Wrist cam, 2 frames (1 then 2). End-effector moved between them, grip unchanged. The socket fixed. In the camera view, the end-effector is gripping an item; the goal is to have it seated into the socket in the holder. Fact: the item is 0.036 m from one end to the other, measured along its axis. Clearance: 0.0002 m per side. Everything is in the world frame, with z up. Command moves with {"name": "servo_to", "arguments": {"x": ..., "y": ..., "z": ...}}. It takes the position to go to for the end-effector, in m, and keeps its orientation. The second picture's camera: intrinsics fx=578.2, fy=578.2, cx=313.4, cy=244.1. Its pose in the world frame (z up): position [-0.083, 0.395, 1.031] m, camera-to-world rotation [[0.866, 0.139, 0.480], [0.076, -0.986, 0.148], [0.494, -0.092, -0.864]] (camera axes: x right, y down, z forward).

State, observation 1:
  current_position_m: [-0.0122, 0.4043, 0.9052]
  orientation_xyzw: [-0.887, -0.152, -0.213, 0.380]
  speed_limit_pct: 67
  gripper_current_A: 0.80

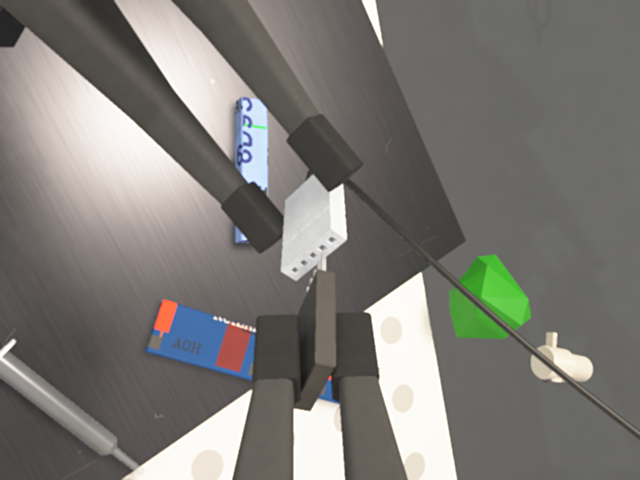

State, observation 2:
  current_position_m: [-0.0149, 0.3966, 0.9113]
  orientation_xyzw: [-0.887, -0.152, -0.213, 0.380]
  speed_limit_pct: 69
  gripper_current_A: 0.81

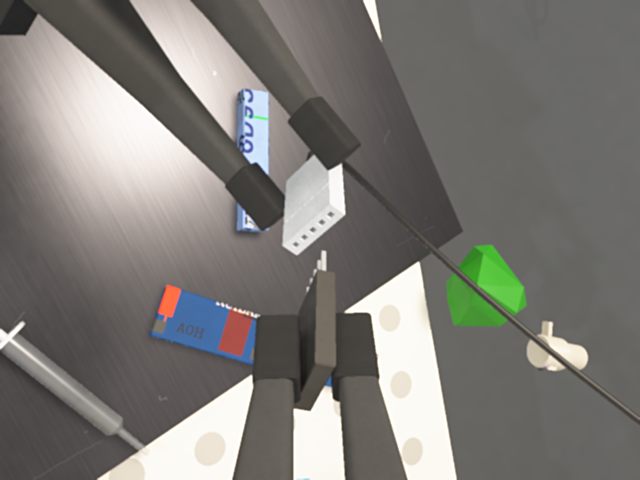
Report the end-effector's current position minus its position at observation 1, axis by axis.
[-0.0027, -0.0077, 0.0061]
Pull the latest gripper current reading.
0.81 A
